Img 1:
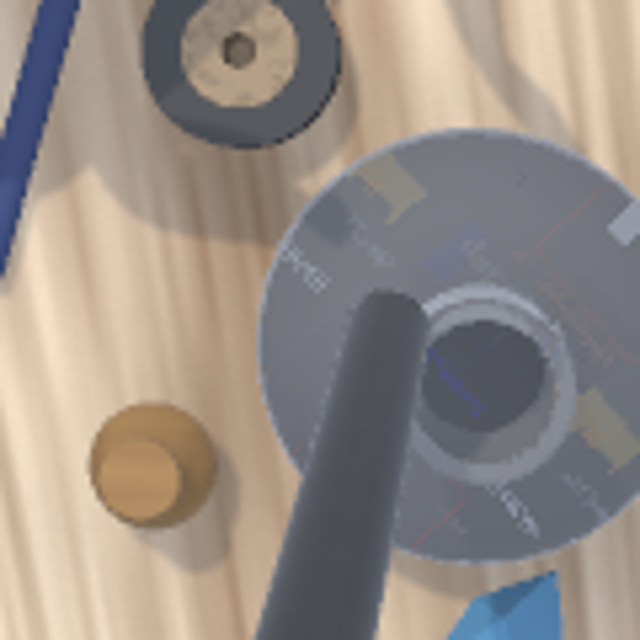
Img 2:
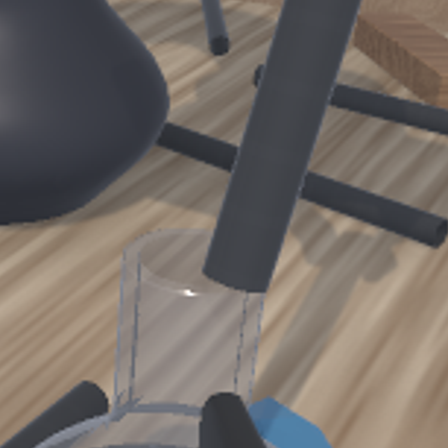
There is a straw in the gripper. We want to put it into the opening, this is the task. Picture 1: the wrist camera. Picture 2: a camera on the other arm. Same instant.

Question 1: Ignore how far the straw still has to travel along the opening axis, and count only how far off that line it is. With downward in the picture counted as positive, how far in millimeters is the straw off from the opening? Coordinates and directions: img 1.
-7.6 mm
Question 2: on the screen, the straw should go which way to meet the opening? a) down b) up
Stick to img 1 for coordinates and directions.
a
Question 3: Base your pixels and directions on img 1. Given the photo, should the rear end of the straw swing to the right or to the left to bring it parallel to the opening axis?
Right
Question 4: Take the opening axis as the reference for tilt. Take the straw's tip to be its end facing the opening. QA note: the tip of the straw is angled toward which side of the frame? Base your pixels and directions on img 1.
Right
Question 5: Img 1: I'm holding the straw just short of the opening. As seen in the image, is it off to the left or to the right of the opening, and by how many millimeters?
To the left, 11.8 mm
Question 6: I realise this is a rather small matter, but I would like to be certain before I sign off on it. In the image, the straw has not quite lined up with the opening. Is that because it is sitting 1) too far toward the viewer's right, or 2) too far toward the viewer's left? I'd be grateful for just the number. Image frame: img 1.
2
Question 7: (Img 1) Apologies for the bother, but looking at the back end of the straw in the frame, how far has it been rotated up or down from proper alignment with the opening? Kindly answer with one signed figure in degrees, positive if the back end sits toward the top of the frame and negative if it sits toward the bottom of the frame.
-16°
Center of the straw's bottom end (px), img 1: [388, 329]
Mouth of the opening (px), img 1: [483, 392]
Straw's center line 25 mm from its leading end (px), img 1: [369, 411]
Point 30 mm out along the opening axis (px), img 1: [489, 425]
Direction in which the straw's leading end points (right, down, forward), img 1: [0.21, -0.54, 0.81]
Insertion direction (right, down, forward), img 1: [0.18, -0.29, 0.94]
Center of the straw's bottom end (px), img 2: [234, 279]
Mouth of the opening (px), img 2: [194, 258]
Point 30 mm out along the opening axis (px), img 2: [212, 78]
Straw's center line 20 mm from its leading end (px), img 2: [275, 150]
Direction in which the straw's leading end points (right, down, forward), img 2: [-0.23, 0.93, 0.29]
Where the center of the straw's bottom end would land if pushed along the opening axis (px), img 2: [232, 300]
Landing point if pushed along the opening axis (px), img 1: [389, 327]
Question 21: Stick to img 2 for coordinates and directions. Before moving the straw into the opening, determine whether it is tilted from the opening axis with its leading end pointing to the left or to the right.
Left
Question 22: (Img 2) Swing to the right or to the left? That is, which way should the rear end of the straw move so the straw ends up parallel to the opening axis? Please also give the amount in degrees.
10 deg left
